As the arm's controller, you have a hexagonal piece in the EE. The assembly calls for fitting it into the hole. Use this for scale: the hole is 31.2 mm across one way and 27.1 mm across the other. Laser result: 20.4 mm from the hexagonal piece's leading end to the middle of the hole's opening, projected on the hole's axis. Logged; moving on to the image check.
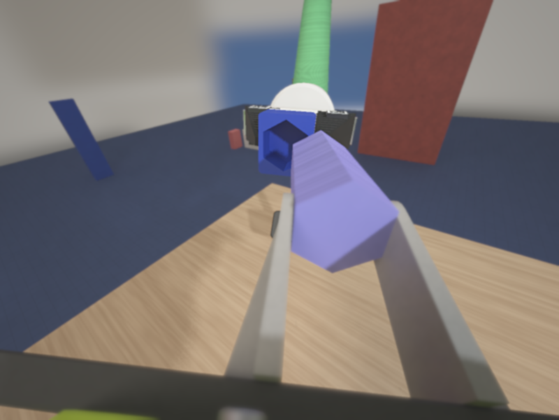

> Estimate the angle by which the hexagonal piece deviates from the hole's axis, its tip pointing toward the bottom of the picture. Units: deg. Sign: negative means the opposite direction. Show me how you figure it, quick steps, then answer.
Tip at [316, 160]
50 mm back along its center line: [333, 208]
If it were straight, that would be at [312, 206]
The difference has a component of 0.3 px toward the bottom of the picture
At about 2.74 px/mm, that's 0.3 / 2.74 = 0.1 mm
Its tail end leans asin(0.1 / 50) = 0° that way
Final answer: 0
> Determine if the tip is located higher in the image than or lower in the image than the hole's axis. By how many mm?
1.1 mm lower
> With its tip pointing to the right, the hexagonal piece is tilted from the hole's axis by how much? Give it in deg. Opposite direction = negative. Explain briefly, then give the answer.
Tip at [316, 160]
50 mm back along its center line: [333, 208]
If it were straight, that would be at [312, 206]
The difference has a component of 20.4 px to the right
At about 3.17 px/mm, that's 20.4 / 3.17 = 6.4 mm
Its tail end leans asin(6.4 / 50) = 7° that way, so its tip points to the left
Final answer: -7
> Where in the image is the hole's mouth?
[284, 146]
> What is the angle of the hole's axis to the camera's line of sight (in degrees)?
16
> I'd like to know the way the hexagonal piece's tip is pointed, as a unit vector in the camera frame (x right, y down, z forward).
[0.04, -0.50, 0.87]
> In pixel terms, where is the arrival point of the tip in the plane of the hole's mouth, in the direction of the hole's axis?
[317, 150]
